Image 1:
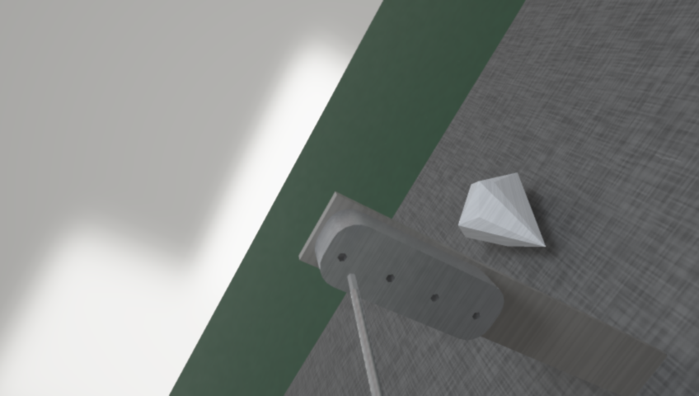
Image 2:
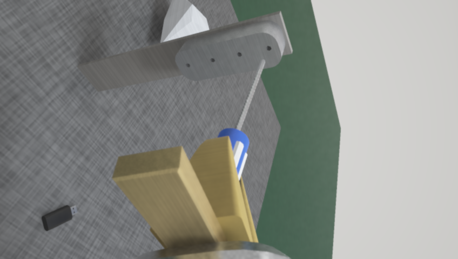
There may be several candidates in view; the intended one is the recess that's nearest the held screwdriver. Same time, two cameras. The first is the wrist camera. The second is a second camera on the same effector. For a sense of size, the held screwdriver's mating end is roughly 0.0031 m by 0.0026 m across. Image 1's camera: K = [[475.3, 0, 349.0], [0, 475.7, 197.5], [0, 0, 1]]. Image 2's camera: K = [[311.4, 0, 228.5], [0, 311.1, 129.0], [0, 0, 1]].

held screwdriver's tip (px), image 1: [351, 276]
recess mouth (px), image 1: [342, 257]
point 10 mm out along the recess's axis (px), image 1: [347, 269]
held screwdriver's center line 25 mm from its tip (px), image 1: [361, 319]
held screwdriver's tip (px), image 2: [263, 61]
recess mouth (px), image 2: [268, 48]
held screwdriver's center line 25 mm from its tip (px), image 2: [255, 82]
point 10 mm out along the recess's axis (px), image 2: [265, 56]
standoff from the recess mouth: 14.9 mm
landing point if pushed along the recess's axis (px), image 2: [267, 48]
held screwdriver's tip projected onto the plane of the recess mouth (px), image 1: [344, 257]
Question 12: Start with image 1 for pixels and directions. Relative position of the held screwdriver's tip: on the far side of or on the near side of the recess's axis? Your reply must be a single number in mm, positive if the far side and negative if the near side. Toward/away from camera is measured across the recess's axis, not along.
0.5
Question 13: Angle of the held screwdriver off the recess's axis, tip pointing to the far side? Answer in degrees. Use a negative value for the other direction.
-1
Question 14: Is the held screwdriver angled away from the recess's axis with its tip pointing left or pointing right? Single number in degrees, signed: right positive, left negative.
5
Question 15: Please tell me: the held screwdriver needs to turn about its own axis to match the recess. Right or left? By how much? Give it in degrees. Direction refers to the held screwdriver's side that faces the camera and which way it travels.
Can't tell exactly from this view: somewhere between 34 degrees left and 0 degrees. A closer look or another angle would help.
